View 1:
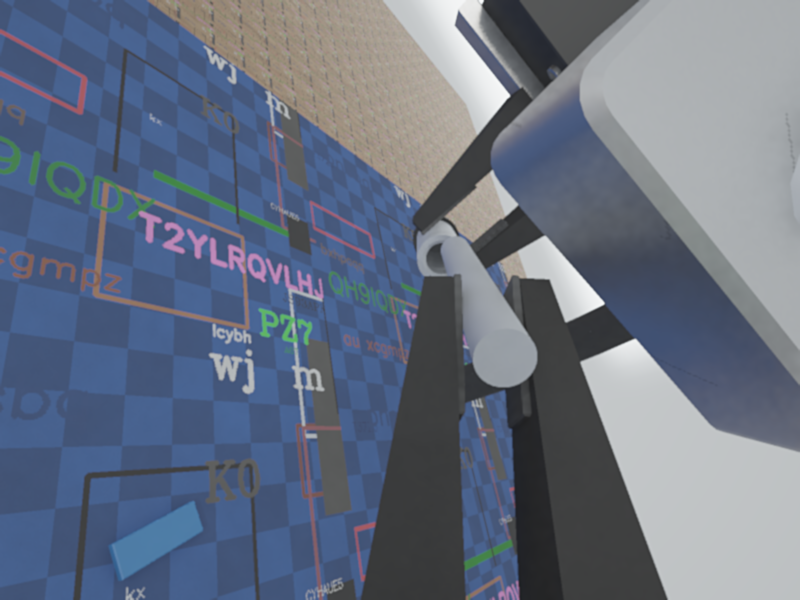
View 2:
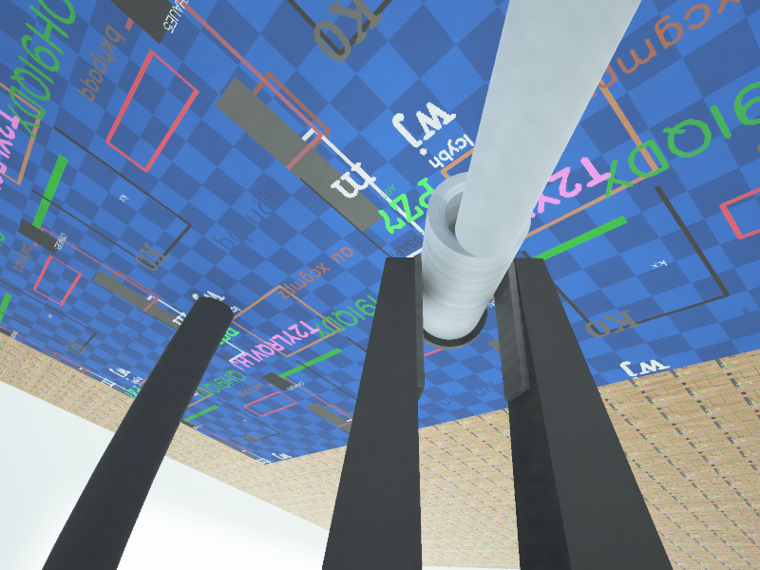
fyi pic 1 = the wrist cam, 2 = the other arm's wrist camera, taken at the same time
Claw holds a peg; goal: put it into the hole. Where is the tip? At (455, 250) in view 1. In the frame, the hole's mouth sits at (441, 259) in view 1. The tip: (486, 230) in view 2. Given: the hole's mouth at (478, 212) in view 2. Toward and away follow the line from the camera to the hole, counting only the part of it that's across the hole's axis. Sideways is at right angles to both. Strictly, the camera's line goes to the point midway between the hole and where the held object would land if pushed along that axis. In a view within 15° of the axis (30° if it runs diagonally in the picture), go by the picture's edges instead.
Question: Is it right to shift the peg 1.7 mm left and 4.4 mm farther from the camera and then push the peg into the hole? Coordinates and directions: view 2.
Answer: Yes. It's already straight, so go ahead.
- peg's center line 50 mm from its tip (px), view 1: (479, 302)
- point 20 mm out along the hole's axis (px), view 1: (446, 275)
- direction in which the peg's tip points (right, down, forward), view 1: [0.03, -0.28, 0.96]
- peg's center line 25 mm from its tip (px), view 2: (551, 55)
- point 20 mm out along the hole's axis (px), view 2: (517, 96)
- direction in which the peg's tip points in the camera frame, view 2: [0.03, 0.42, 0.91]
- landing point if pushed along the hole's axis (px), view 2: (481, 242)
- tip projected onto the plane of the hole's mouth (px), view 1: (454, 248)

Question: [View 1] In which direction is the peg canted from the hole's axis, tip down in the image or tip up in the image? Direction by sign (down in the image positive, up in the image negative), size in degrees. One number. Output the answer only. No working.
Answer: 0
